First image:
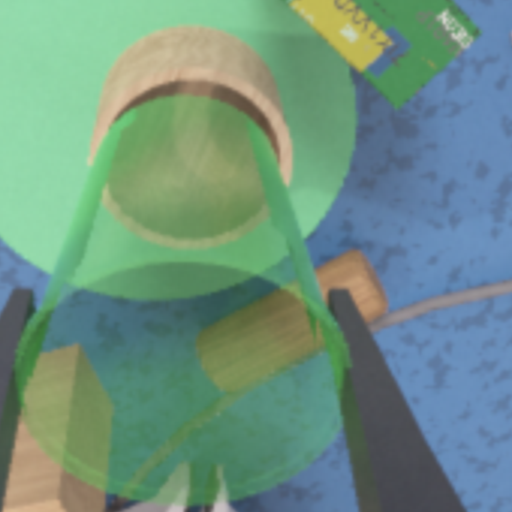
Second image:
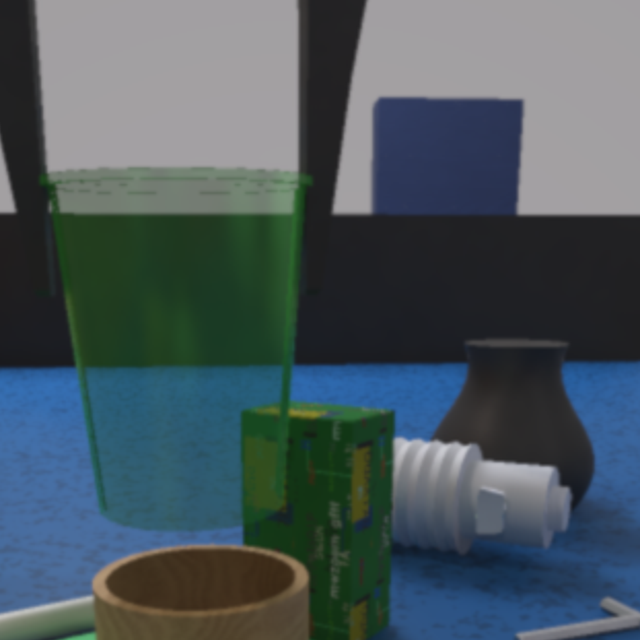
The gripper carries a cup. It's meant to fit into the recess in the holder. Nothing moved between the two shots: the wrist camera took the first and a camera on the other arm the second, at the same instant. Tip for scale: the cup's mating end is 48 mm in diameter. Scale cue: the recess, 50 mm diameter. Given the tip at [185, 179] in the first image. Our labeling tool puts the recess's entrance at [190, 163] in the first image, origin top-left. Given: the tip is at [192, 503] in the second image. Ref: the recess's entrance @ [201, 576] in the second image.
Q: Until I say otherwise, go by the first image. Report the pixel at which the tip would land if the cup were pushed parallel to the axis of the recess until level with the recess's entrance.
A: [184, 147]
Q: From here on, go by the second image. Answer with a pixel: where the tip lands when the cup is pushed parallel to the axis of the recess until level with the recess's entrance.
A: [194, 570]
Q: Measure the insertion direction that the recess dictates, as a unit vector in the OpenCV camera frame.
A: [0.00, 0.97, 0.26]
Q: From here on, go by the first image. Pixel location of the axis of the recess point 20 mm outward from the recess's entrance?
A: [191, 197]
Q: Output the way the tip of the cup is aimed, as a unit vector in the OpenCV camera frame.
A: [0.01, -0.58, 0.81]
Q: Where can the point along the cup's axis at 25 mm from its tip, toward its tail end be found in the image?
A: [184, 233]
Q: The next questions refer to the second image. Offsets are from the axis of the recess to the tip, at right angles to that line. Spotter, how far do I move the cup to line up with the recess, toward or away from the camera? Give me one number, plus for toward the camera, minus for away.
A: +5 mm
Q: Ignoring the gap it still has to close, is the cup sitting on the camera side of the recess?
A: No
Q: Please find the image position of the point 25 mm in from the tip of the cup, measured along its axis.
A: [188, 409]
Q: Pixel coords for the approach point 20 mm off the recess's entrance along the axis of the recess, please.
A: [199, 502]
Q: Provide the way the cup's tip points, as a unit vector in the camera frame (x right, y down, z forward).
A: [0.01, 0.96, 0.30]
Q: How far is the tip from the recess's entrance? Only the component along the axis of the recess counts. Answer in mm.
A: 19 mm
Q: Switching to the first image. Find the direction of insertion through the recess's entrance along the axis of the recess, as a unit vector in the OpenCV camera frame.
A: [0.00, -0.55, 0.83]
